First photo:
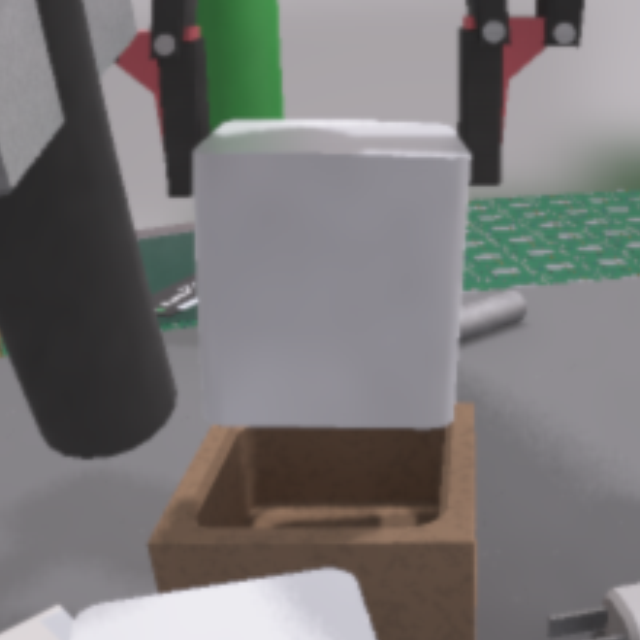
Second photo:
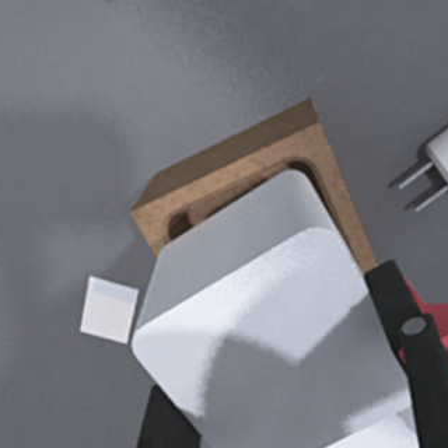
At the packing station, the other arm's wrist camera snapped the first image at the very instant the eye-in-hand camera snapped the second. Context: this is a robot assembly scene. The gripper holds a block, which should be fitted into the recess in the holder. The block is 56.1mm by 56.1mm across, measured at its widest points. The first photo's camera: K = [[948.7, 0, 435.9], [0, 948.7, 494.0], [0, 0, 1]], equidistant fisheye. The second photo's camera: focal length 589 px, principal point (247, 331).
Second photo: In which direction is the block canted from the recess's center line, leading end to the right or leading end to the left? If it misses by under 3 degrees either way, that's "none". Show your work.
Leading end at (267, 278)
50 mm back along its center line: (278, 351)
If it were straight, that would be at (264, 358)
The difference has a component of 13.3 px to the right
At about 3.8 px/mm, that's 13.3 / 3.8 = 3.5 mm
Its rear end leans asin(3.5 / 50) = 4° that way, so its leading end points to the left
Answer: Left

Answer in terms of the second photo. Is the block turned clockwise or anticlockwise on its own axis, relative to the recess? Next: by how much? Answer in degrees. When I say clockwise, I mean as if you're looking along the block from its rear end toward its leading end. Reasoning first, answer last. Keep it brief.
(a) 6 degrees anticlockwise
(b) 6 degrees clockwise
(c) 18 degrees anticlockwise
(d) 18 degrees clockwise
Across its leading end, its midline runs from (198, 318) to (340, 235)
Matched to the recess, that would run from (193, 311) to (344, 243)
So it's rolled about 6° anticlockwise
Answer: a

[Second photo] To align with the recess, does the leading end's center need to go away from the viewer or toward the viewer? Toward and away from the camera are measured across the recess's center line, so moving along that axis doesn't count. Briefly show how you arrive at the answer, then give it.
The second photo: leading end at (267, 278), recess at (264, 259)
The first photo: leading end at (330, 378), recess at (327, 463)
Let g be the gap along the axis, d the offset away from the second photo's camera, and s the offset to the right in the second photo
s ≈ 1.4 mm
In the second photo it looks 6.5 mm out along the axis: 0.39 g + 0.92 d - 0.01 s = 6.5
In the first photo it looks 20.5 mm out along the axis: 0.89 g - 0.36 d - 0.28 s = 20.5
Solving: g = 22.5 mm, d = -2.5 mm
Answer: Away

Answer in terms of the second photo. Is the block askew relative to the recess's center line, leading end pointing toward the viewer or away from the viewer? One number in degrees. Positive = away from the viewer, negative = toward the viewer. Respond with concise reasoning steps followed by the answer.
Leading end at (267, 278)
50 mm back along its center line: (278, 351)
If it were straight, that would be at (264, 358)
The difference has a component of 7.7 px toward the viewer
At about 3.21 px/mm, that's 7.7 / 3.21 = 2.4 mm
Its rear end leans asin(2.4 / 50) = 3° that way, so its leading end points away from the viewer
Answer: 3
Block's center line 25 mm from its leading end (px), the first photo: (331, 279)
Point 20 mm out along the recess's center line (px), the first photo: (320, 390)
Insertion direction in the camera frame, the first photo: [0.03, 0.87, 0.49]
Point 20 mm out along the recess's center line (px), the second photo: (263, 282)
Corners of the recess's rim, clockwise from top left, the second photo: (159, 222), (305, 154), (364, 293), (229, 346)
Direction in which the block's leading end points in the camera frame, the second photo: [-0.03, -0.46, 0.89]
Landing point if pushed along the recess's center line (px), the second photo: (268, 253)
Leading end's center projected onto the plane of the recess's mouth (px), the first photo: (337, 460)
